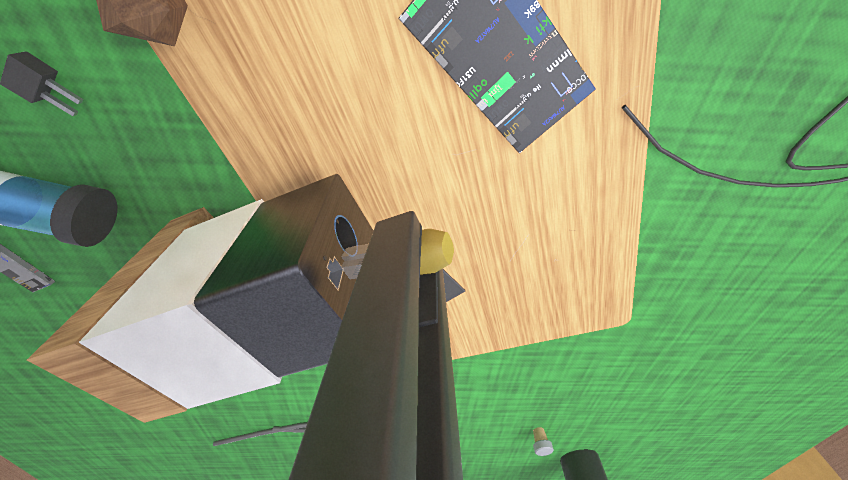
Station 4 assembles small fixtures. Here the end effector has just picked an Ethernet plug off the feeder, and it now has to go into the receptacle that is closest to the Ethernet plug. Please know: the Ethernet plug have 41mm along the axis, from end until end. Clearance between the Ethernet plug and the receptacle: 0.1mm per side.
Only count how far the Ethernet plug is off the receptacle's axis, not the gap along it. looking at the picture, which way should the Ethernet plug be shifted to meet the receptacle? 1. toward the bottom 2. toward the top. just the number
1
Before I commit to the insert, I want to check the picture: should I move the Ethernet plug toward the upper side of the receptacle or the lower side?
Move it toward the lower side in the picture.
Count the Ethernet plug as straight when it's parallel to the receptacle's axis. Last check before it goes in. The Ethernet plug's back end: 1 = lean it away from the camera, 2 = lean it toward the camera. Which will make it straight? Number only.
1
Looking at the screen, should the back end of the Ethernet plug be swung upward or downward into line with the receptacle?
upward
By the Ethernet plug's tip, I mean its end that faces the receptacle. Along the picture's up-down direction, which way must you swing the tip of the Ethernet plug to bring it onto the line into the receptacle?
Downward
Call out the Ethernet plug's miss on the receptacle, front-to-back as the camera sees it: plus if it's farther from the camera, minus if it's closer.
-2.0 mm
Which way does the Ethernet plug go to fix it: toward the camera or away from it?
Away from the camera, 2.0 mm.
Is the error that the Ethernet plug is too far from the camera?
No
